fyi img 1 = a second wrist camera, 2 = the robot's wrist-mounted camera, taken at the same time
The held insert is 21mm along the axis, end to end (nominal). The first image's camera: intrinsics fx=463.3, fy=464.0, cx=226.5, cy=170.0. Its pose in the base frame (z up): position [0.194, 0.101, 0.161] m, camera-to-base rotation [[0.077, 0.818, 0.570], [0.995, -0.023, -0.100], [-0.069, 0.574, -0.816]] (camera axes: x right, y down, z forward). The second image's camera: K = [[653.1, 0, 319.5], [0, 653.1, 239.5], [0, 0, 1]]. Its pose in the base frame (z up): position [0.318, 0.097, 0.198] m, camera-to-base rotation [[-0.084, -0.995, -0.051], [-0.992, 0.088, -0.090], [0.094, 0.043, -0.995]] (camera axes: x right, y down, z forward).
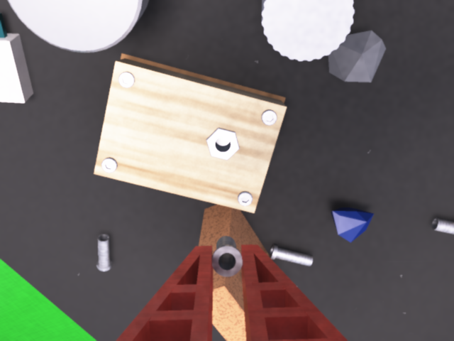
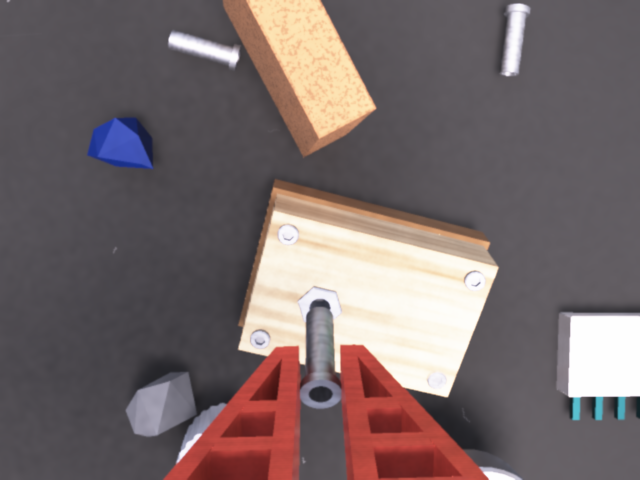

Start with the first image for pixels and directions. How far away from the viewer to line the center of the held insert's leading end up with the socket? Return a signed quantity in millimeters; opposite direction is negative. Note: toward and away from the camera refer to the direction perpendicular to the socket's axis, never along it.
-20.7

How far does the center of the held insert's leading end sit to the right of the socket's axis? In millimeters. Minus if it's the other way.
0.1

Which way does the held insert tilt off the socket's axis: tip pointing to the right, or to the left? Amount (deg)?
Left, 0.4°

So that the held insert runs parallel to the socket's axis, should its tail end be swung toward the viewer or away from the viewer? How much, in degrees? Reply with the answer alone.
Away, 15.2°

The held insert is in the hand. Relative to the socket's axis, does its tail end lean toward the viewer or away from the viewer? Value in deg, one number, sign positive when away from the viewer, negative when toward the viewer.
-15.2

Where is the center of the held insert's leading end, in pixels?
[226, 245]

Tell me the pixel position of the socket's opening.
[222, 144]

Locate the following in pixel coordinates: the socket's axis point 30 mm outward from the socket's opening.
[223, 166]

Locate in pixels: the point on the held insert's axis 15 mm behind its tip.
[226, 256]

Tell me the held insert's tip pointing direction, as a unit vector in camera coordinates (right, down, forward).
[-0.01, -0.03, 1.00]

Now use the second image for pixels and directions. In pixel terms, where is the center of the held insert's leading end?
[319, 317]

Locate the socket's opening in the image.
[319, 308]

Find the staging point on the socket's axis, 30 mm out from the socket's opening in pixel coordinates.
[321, 361]

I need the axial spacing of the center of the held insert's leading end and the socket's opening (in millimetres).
46.0 mm

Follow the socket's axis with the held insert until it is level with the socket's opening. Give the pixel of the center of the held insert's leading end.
[317, 242]

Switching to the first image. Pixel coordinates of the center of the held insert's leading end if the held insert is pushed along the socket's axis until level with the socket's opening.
[224, 194]

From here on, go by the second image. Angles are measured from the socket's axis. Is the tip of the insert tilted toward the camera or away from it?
toward
